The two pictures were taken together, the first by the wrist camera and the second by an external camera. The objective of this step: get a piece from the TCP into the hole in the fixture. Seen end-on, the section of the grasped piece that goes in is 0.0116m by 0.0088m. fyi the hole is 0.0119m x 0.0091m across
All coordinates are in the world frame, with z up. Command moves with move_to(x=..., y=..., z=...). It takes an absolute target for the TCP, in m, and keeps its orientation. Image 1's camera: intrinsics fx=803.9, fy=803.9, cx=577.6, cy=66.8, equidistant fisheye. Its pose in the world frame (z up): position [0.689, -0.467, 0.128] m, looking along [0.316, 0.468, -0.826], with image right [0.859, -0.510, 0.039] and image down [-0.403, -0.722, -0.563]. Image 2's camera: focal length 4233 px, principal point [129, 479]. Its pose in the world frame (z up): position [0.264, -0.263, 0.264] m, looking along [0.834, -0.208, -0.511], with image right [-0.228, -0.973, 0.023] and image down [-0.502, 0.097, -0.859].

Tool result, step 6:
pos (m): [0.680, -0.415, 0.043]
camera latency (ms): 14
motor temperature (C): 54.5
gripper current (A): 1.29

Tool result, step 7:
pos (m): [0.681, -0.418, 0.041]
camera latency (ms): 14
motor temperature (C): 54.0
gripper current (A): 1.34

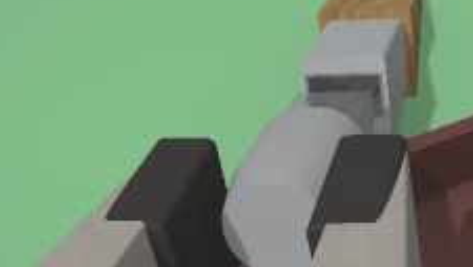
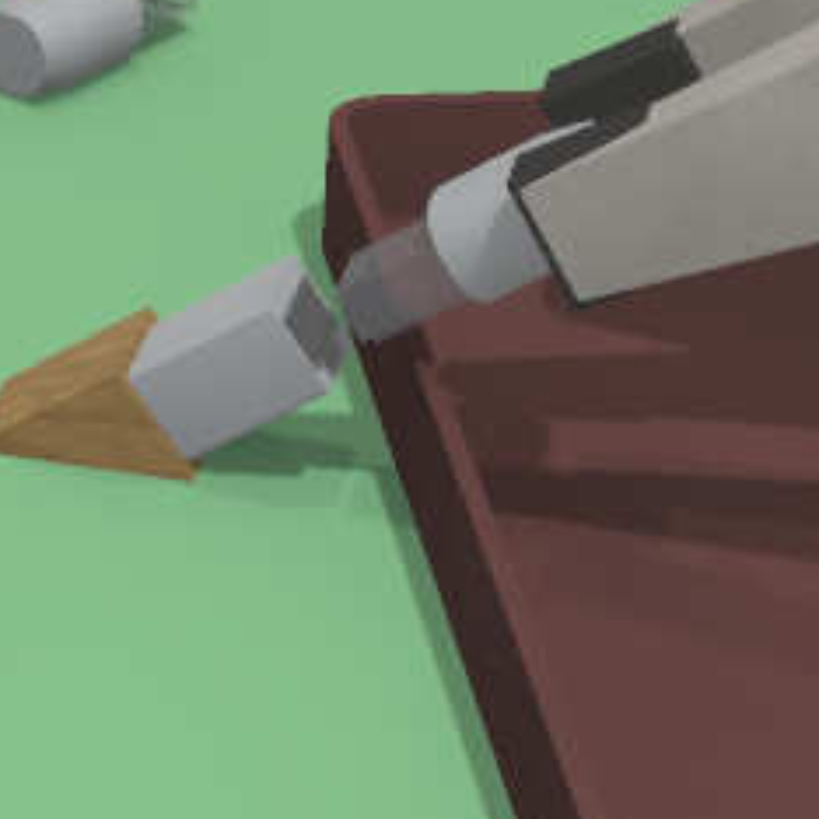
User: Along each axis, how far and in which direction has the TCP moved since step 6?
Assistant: [0.001, -0.003, -0.002]

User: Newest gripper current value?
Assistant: 1.34 A

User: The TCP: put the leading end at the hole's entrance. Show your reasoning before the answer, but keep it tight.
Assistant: Now at [0.681, -0.418, 0.041]
Move by [0.002, 0.005, -0.004]
x: 0.681 + 0.002 = 0.683
y: -0.418 + 0.005 = -0.413
z: 0.041 - 0.004 = 0.037
Answer: move_to(x=0.683, y=-0.413, z=0.037)
